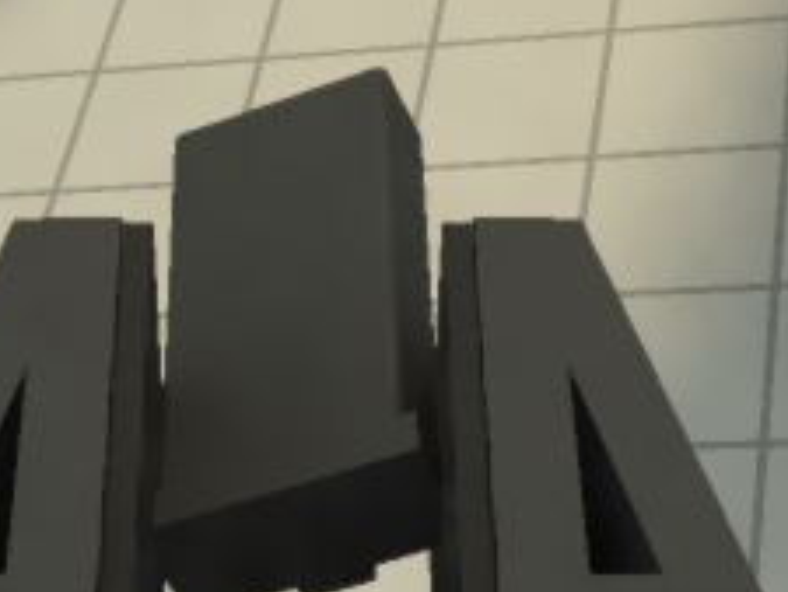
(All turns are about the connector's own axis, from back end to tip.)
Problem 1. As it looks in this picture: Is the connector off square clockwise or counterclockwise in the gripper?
Counterclockwise
